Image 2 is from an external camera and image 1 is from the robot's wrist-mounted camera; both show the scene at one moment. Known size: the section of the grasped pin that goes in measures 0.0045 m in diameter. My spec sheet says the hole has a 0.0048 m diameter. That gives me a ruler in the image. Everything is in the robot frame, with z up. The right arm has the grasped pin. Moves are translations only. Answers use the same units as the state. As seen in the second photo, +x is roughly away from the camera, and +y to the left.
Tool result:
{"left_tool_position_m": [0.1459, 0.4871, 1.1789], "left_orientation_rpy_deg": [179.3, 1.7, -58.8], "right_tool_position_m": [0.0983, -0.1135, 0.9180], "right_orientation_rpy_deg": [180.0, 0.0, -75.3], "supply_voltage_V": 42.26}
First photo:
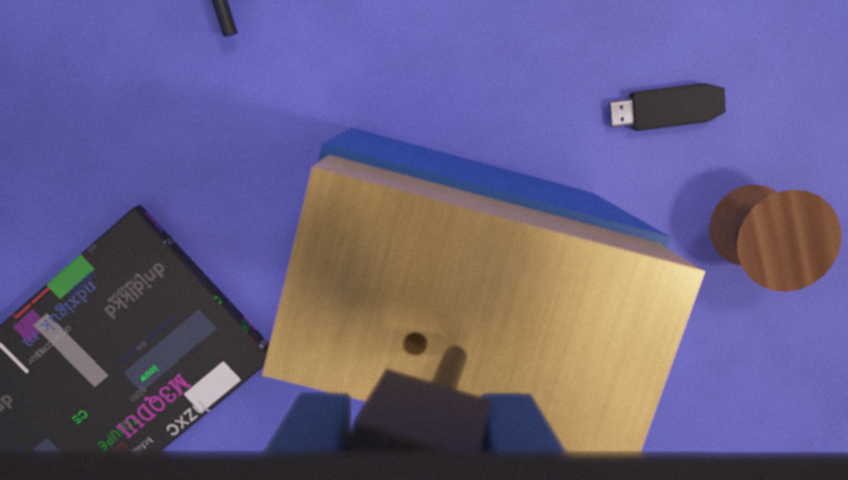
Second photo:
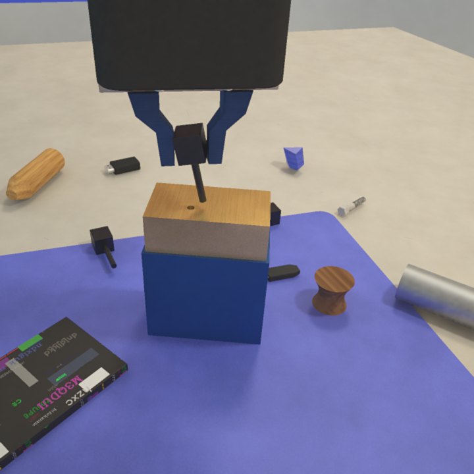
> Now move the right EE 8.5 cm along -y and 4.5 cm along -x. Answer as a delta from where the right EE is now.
[-0.0450, -0.0850, 0.0000]
